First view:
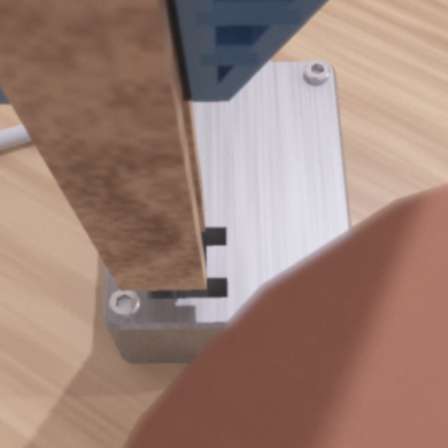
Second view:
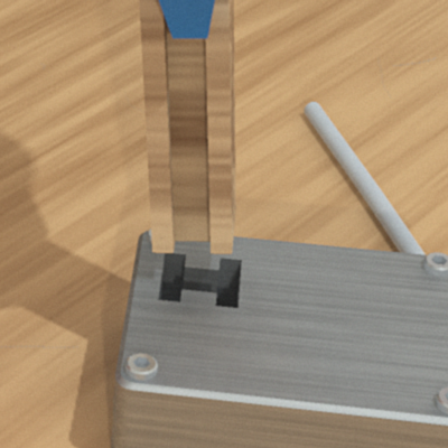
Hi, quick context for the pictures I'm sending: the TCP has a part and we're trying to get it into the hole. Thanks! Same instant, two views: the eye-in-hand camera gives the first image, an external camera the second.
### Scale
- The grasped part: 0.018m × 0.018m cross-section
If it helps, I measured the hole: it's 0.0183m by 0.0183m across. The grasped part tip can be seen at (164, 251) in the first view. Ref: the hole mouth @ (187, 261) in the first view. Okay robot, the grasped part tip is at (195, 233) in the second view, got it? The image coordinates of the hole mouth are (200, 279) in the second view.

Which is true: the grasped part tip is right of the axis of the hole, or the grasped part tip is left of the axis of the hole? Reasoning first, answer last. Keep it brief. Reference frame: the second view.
Lower end at (195, 233), hole at (200, 279)
Gap along the axis ≈ 10.1 mm
Pushed straight in, it lands at (191, 267)
Its miss has a component of 10.0 px left
Scale that way ≈ 4.28 px/mm
Offset = 10.0 / 4.28 = 2.3 mm
Answer: left
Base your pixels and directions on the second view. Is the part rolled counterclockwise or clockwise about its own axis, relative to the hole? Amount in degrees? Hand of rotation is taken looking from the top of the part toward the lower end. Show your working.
Across its lower end, its midline runs from (159, 232) to (230, 233)
Matched to the hole, that would run from (159, 232) to (230, 233)
So it's rolled about 0°
Answer: 0°
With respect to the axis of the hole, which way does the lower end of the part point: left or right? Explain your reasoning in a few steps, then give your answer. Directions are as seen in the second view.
Lower end at (195, 233)
30 mm back along its center line: (191, 121)
If it were straight, that would be at (205, 122)
The difference has a component of 13.9 px left
At about 4.59 px/mm, that's 13.9 / 4.59 = 3.0 mm
Its top leans asin(3.0 / 30) = 6° that way, so its lower end points right
Answer: right
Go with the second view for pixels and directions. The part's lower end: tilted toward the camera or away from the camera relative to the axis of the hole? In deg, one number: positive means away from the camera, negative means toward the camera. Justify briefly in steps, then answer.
If it were straight, the part would be seen about 54° from end-on
It's seen about 55° from end-on
Its top leans 55 - 54 = 1° away from the camera, so its lower end points toward the camera
Answer: -1
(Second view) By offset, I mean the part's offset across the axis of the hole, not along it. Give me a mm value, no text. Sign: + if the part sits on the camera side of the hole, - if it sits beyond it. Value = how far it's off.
-4.4
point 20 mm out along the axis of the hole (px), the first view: (181, 218)
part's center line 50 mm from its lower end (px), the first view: (124, 124)
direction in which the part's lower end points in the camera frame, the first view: [0.00, 0.29, 0.96]
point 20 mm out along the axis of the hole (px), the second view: (207, 210)
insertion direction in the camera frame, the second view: [0.01, 0.78, 0.62]
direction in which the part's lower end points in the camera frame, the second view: [0.10, 0.80, 0.59]
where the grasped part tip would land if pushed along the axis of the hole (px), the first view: (168, 271)
